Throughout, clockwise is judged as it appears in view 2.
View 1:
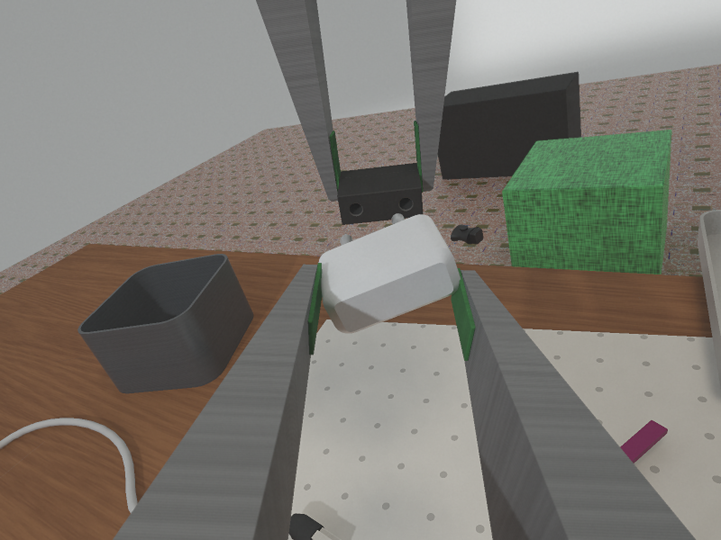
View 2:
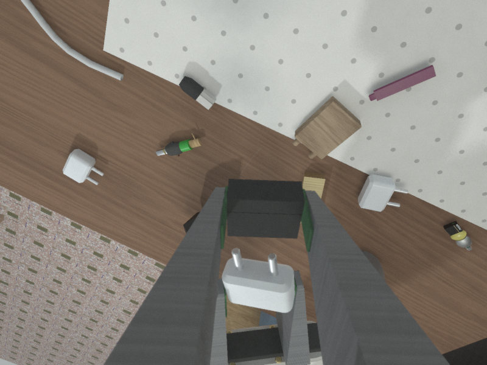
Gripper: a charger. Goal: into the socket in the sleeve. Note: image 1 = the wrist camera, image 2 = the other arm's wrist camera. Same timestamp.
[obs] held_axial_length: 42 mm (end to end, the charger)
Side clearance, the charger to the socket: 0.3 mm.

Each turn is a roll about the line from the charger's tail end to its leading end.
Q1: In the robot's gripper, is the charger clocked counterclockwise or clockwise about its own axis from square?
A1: Clockwise
